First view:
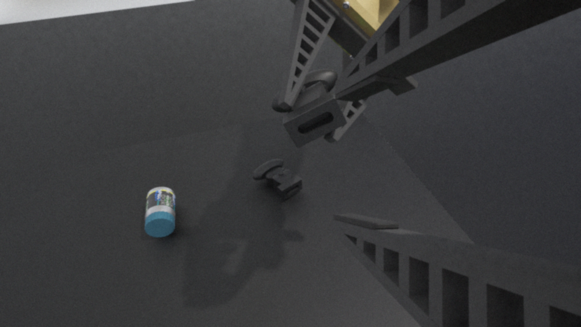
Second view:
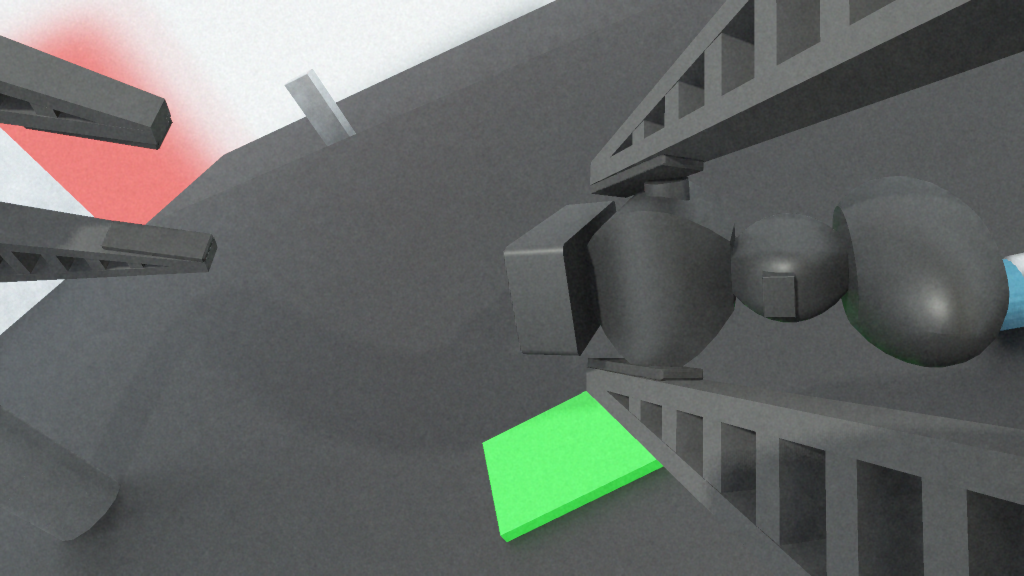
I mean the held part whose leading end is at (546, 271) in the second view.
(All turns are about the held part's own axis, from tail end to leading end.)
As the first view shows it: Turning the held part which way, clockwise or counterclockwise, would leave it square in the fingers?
Counterclockwise
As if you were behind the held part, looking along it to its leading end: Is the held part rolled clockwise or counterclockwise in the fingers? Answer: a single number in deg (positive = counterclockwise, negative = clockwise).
24
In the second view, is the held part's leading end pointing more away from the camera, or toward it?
Away
